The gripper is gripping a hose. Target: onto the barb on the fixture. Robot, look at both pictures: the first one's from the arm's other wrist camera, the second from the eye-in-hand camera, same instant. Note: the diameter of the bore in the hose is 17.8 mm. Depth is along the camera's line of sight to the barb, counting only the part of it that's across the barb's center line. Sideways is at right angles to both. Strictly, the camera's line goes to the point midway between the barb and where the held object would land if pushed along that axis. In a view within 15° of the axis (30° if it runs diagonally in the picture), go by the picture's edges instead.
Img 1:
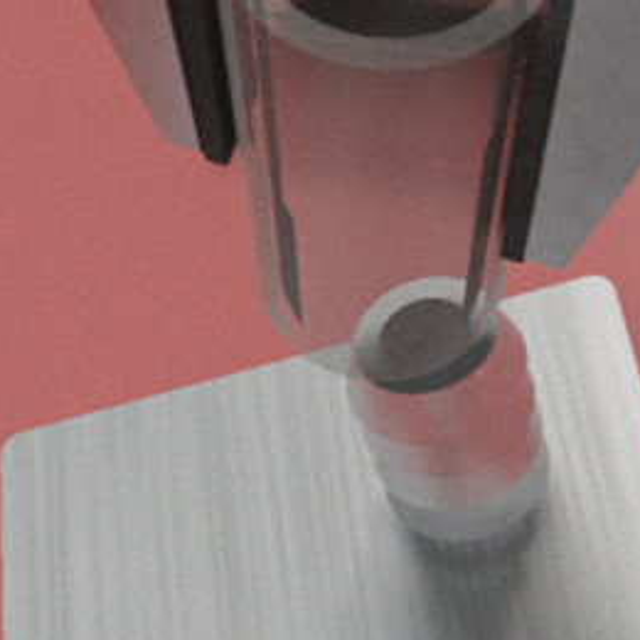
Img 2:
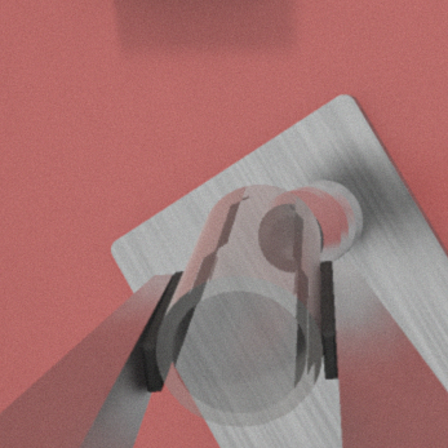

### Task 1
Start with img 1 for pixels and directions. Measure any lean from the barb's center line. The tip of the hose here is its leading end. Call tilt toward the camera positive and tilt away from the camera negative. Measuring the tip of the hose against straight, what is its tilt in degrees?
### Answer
-18°
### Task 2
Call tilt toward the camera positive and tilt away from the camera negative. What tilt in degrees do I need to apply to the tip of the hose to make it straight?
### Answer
+18°
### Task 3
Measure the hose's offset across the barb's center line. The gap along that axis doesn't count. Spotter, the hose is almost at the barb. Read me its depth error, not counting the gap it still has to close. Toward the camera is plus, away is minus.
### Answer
-2 mm
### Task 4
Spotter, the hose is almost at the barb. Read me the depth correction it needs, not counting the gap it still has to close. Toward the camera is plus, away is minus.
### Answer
+2 mm
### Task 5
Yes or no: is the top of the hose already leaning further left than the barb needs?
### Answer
no
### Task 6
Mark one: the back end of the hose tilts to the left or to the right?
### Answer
right
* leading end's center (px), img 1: (381, 267)
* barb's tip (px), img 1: (425, 334)
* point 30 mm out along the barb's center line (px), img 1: (342, 64)
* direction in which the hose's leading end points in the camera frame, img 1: [0.00, 0.20, 0.98]
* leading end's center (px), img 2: (261, 240)
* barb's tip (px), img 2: (290, 238)
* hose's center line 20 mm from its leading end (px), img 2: (253, 284)
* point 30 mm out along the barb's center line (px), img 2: (222, 275)
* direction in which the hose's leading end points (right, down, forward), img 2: [-0.03, -0.25, 0.97]
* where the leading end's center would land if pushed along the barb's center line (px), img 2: (276, 233)
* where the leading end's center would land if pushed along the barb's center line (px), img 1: (399, 322)
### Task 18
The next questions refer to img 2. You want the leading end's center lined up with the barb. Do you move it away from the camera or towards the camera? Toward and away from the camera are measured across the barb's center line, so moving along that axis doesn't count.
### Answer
towards
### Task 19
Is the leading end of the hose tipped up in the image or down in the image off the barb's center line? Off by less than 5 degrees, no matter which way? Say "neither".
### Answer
up
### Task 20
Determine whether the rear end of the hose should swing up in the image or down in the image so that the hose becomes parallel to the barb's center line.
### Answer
up
